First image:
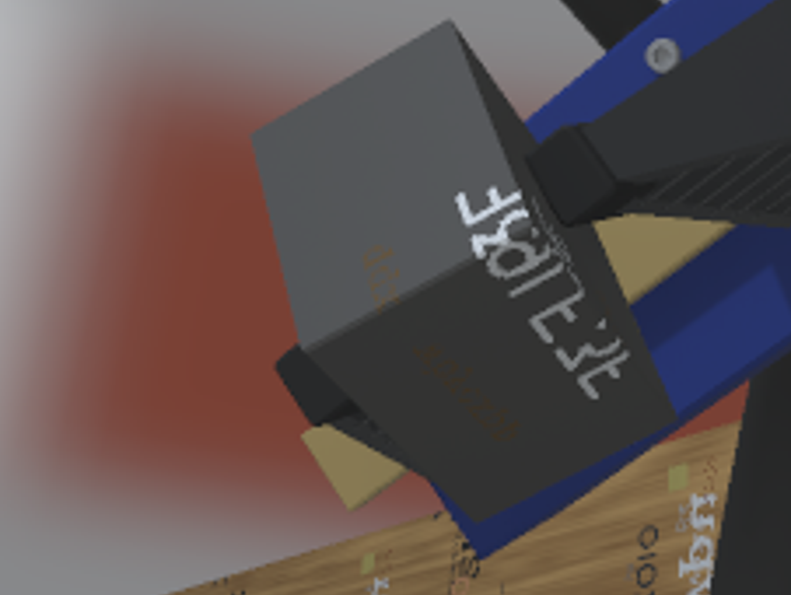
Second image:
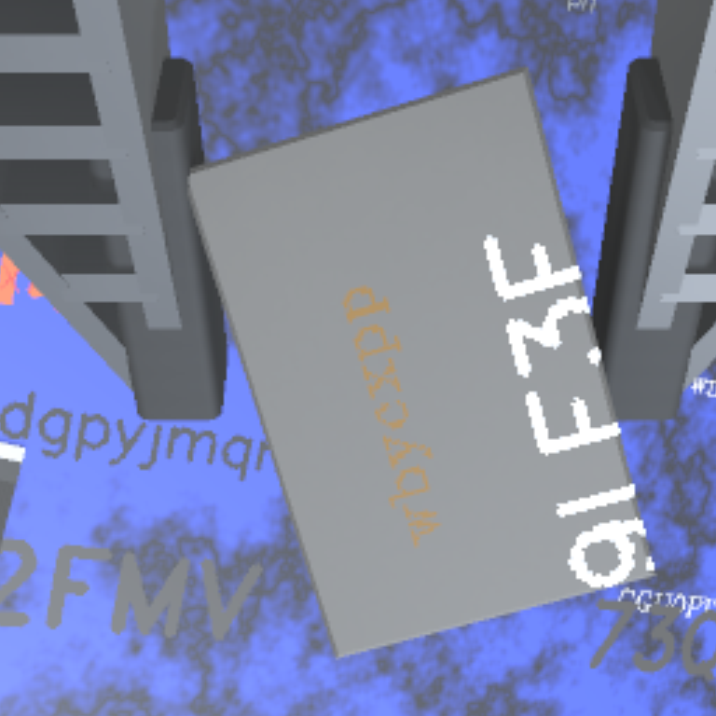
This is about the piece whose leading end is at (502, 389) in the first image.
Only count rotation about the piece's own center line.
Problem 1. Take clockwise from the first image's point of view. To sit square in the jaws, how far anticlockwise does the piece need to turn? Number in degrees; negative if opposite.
16

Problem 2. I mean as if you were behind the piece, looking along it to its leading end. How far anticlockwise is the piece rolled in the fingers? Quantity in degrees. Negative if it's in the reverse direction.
16
